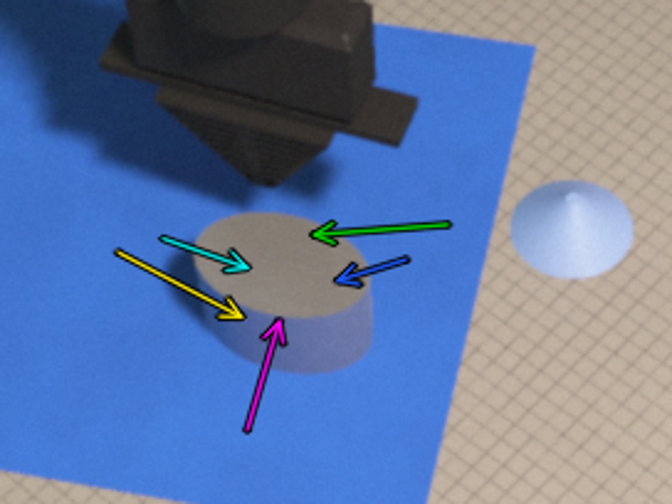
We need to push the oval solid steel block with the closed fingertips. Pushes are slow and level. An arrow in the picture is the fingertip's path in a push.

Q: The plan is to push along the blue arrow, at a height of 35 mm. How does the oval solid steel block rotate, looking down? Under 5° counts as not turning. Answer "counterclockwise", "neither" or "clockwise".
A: clockwise
